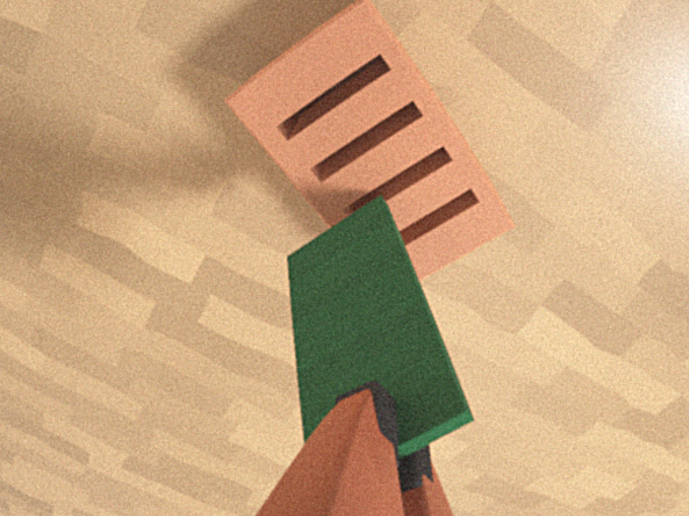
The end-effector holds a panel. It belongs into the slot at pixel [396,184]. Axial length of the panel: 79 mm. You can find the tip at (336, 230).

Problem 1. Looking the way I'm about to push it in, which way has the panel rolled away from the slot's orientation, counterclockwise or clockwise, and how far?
Clockwise, 2°.
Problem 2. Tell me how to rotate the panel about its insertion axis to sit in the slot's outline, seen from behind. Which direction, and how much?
Counterclockwise, 2 degrees
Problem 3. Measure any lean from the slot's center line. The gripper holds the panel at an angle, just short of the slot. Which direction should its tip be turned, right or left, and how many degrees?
Right, 10 degrees
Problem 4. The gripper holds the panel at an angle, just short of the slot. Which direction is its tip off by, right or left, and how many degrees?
Left, 10 degrees
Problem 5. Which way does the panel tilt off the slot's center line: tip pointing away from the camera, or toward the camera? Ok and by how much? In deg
Toward, 5°
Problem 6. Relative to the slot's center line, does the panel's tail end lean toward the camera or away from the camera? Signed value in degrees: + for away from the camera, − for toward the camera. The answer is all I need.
5
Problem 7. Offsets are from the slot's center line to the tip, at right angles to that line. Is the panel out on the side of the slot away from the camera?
Yes
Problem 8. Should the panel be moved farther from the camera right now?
No
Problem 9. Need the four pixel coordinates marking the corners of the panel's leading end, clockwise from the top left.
(286, 256), (380, 194), (387, 204), (294, 264)
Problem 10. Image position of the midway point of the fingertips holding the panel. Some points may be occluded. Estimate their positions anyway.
(384, 417)
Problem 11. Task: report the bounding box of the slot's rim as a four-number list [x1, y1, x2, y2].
[341, 145, 453, 222]
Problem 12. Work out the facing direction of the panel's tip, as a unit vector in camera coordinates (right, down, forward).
[-0.17, -0.61, 0.78]
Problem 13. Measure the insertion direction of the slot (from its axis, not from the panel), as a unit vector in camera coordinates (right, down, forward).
[0.01, -0.54, 0.84]
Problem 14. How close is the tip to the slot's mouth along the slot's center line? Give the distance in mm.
3.4 mm
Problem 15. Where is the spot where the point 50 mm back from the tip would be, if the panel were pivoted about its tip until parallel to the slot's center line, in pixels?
(322, 336)
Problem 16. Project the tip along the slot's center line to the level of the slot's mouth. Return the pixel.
(337, 225)
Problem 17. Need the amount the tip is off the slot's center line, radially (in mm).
22.0 mm
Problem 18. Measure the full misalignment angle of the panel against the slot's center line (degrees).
11°
